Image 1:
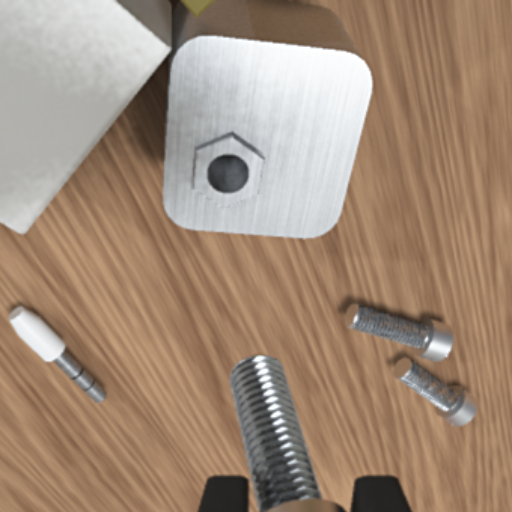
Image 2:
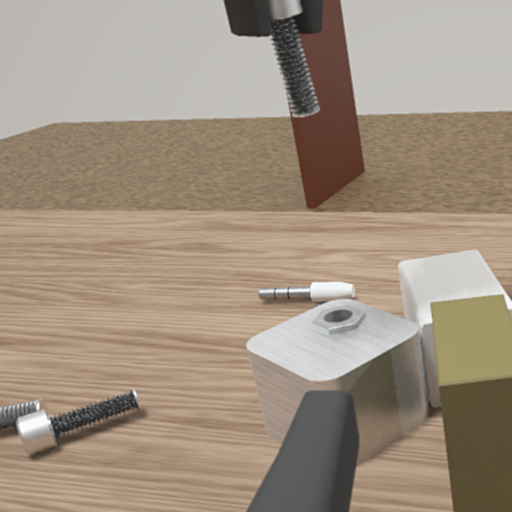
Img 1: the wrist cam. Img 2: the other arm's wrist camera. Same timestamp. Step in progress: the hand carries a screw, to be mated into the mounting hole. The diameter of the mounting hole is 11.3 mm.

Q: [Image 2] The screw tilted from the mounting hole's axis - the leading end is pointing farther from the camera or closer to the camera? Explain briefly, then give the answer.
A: If it were straight, the screw would be seen about 80° from end-on
It's seen about 78° from end-on
Its back end leans 80 - 78 = 2° closer to the camera, so its leading end points farther from the camera
Answer: Farther
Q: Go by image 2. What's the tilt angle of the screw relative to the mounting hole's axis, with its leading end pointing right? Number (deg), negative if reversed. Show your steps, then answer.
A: Leading end at [306, 113]
30 mm back along its center line: [280, 23]
If it were straight, that would be at [290, 21]
The difference has a component of 10.0 px left
At about 3.13 px/mm, that's 10.0 / 3.13 = 3.2 mm
Its back end leans asin(3.2 / 30) = 6° that way, so its leading end points right
Answer: 6
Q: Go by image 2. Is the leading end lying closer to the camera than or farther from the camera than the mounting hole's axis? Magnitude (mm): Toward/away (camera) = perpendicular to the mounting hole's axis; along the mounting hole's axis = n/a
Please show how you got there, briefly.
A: Image 2: leading end at [306, 113], mounting hole at [338, 316]
Image 1: leading end at [256, 372], mounting hole at [228, 174]
Let g be the gap along the axis, d the offset away from image 2's camera, and s the offset to the right in image 2
s ≈ 0.9 mm
In image 2 it looks 70.4 mm out along the axis: 0.9 g + 0.43 d = 70.4
In image 1 it looks 0.6 mm across the axis (right is positive): -0.74 d - 0.67 s = 0.6
Solving: g = 79.0 mm, d = -1.6 mm
Answer: 1.6 mm closer
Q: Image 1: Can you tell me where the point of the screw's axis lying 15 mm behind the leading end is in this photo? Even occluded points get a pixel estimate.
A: [273, 438]
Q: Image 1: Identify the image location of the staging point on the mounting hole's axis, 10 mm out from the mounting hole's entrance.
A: [230, 192]
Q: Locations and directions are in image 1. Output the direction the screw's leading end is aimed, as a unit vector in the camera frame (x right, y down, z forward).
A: [-0.18, -0.70, 0.69]
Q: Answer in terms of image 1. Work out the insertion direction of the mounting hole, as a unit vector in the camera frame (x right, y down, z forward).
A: [-0.08, -0.68, 0.73]
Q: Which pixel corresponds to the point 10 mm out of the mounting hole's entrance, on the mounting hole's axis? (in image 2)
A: [334, 292]
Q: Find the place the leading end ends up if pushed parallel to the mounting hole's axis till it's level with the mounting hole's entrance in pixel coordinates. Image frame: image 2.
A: [340, 317]
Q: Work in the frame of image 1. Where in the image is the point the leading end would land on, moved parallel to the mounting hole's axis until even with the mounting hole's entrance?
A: [229, 167]
